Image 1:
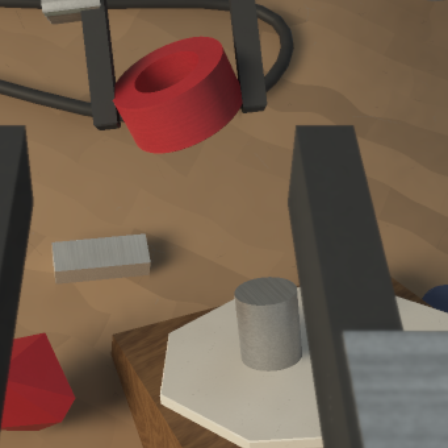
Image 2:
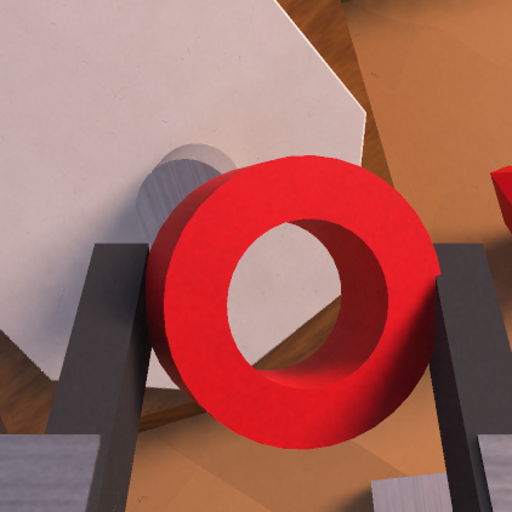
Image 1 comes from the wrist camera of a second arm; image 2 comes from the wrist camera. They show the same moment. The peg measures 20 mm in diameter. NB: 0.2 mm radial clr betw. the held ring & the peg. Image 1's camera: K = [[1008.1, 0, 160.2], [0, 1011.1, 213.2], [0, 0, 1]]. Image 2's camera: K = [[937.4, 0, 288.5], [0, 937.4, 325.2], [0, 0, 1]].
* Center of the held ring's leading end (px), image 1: (188, 116)
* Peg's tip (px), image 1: (265, 290)
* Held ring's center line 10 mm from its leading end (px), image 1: (175, 89)
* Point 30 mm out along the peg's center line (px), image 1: (257, 203)
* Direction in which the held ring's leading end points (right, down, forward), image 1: [0.42, 0.75, 0.52]
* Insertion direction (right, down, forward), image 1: [0.12, 0.92, 0.37]
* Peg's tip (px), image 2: (186, 209)
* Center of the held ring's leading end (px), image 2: (271, 295)
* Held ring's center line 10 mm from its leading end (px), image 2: (293, 300)
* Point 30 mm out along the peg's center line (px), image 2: (167, 245)
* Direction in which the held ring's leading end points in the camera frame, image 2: [-0.30, -0.09, 0.95]
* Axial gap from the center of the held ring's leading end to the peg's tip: 59.9 mm
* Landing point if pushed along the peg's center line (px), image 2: (276, 209)
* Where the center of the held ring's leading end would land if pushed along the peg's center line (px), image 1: (210, 297)

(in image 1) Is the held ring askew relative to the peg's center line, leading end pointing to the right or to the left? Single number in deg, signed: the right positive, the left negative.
17

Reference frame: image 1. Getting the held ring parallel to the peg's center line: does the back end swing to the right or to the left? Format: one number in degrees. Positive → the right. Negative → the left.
17

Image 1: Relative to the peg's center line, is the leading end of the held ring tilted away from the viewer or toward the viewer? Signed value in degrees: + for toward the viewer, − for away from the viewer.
-13

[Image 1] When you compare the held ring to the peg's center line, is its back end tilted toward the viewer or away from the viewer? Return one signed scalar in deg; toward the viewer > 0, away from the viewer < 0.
13

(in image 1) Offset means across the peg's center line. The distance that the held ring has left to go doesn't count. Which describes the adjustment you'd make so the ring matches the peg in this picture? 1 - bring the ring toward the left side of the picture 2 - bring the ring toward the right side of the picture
2

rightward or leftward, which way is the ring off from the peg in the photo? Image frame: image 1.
leftward

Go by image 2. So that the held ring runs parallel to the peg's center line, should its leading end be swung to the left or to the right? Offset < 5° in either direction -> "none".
Right

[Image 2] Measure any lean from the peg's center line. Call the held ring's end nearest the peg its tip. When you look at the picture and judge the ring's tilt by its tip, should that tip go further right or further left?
The tip should go further right.
